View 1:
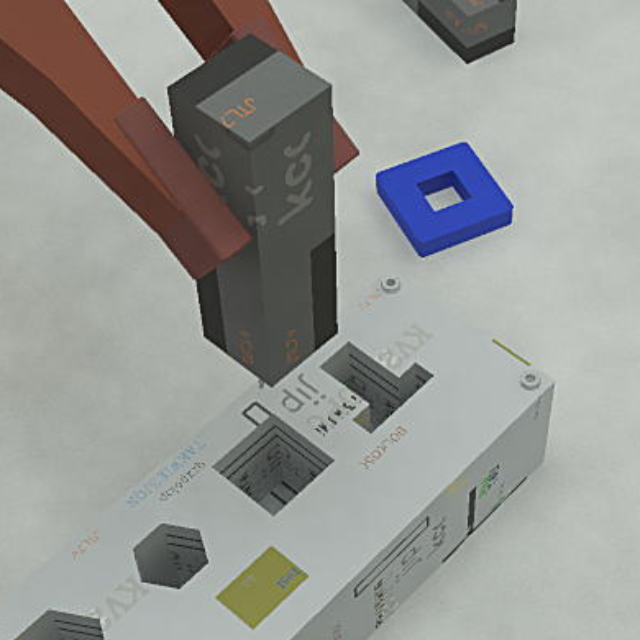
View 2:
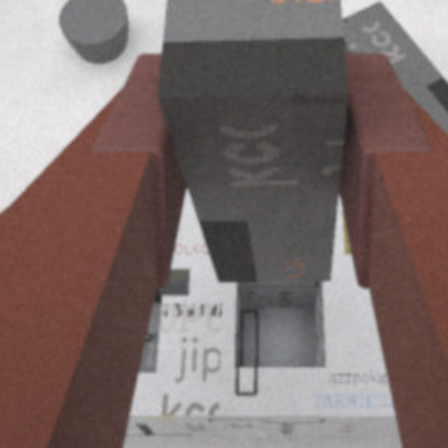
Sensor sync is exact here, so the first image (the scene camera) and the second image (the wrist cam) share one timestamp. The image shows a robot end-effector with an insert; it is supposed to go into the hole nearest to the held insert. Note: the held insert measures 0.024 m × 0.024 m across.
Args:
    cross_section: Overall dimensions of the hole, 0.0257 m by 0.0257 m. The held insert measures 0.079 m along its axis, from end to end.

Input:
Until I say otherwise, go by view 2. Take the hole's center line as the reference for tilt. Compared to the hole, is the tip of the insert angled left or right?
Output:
Right.

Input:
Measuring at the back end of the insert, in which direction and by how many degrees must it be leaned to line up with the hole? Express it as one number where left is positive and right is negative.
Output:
-3°

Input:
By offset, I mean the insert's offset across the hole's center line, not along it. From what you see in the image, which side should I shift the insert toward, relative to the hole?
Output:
The right

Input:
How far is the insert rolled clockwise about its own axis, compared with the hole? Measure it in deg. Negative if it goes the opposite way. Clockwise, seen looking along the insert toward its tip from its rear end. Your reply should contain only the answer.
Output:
0

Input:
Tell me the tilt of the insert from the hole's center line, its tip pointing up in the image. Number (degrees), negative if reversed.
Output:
0

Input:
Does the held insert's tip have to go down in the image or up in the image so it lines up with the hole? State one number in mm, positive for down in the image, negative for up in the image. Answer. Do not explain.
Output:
4.6
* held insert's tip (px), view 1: (271, 335)
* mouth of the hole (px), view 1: (273, 463)
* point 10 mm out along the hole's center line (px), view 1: (270, 444)
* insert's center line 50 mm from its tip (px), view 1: (258, 190)
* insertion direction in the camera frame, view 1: [0.00, 0.54, 0.84]
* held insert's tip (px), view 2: (274, 227)
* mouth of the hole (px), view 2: (279, 319)
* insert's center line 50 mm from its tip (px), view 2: (263, 121)
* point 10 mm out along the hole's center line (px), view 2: (280, 310)
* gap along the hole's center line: 62.3 mm
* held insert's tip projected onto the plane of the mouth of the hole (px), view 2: (271, 303)
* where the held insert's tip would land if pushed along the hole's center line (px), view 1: (290, 467)

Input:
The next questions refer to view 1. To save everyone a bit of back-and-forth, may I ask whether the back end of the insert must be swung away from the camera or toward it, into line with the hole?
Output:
Toward
